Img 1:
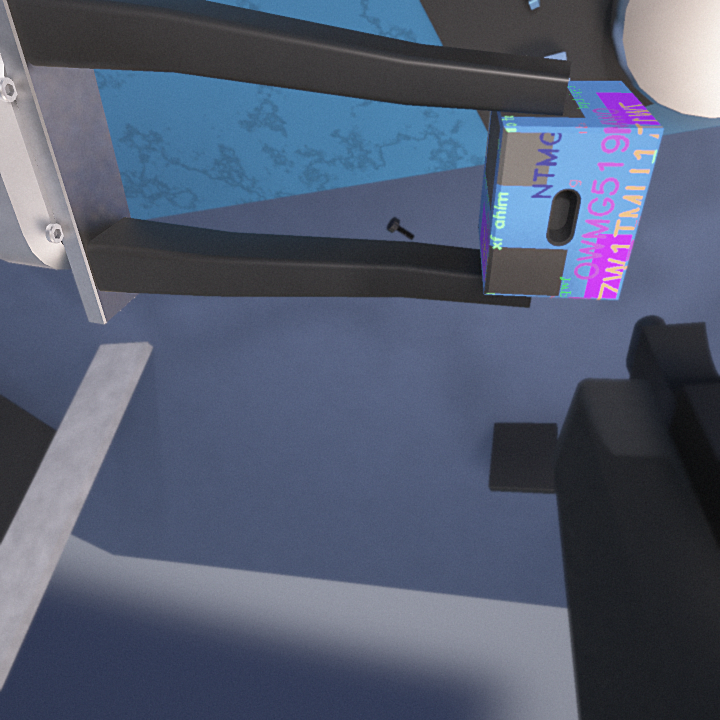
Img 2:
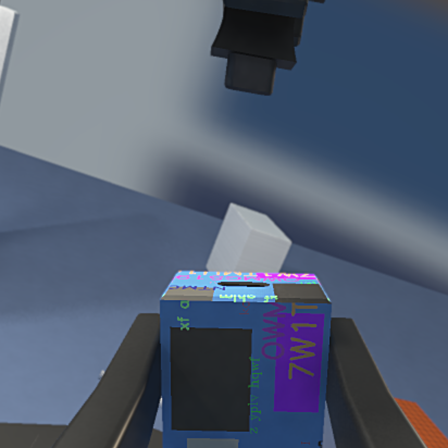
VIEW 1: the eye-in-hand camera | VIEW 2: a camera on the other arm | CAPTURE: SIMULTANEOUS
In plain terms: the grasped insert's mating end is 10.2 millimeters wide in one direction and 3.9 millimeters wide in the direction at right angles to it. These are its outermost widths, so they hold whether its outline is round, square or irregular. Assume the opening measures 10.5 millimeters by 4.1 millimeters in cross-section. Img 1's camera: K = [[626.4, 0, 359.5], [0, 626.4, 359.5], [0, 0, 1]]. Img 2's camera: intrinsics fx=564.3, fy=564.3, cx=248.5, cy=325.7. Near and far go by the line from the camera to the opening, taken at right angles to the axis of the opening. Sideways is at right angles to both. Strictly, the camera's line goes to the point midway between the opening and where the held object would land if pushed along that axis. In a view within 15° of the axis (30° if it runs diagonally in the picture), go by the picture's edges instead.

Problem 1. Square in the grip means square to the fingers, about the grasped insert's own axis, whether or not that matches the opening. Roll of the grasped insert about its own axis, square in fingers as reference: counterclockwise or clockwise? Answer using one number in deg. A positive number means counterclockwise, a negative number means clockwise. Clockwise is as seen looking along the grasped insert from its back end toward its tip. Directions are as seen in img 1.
7

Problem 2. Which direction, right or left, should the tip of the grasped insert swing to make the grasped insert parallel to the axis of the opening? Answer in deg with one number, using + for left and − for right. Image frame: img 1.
-1

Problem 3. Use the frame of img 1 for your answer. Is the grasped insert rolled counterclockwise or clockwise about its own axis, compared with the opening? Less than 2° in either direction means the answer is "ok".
counterclockwise

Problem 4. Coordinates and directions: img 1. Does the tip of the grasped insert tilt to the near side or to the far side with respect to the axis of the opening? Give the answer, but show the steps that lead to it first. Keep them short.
If it were straight, the grasped insert would be seen about 38° from end-on
It's seen about 47° from end-on
Its back end leans 47 - 38 = 9° to the far side, so its tip points to the near side
Final answer: near side
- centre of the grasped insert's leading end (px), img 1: (643, 342)
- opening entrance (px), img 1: (563, 218)
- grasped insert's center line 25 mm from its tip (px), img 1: (713, 499)
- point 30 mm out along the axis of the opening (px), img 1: (592, 302)
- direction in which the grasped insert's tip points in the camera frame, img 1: [0.03, -0.69, 0.72]
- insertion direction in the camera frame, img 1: [0.11, -0.60, 0.79]
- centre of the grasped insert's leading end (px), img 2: (248, 90)
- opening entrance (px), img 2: (243, 284)
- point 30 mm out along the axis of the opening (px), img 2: (246, 140)
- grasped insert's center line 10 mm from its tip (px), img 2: (255, 39)
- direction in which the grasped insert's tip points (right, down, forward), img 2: [-0.15, 0.97, 0.20]
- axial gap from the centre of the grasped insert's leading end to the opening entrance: 40.0 mm
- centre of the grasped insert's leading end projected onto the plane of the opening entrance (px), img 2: (244, 279)
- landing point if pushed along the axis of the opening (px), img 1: (591, 219)
